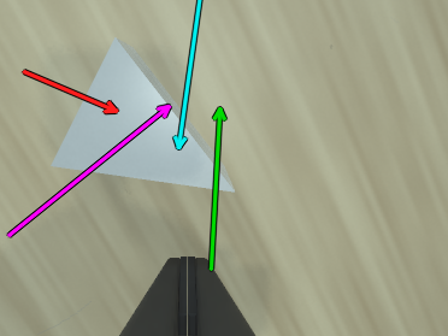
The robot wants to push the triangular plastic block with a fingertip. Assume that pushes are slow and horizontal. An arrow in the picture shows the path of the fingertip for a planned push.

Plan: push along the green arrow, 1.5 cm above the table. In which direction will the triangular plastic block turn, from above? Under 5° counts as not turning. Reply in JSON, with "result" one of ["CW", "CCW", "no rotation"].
{"result": "CCW"}
